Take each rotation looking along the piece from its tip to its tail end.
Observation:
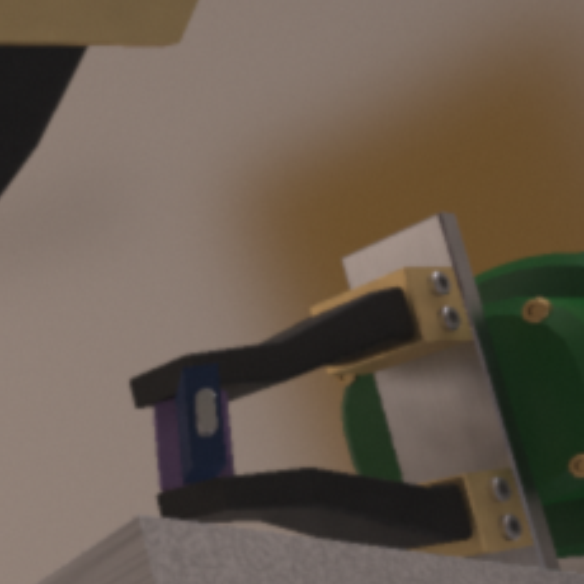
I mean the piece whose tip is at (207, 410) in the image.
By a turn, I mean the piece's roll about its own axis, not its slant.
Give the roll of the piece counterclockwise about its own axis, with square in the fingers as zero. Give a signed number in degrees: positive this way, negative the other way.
-8
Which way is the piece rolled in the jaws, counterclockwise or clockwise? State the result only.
clockwise
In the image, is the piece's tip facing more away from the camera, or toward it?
toward
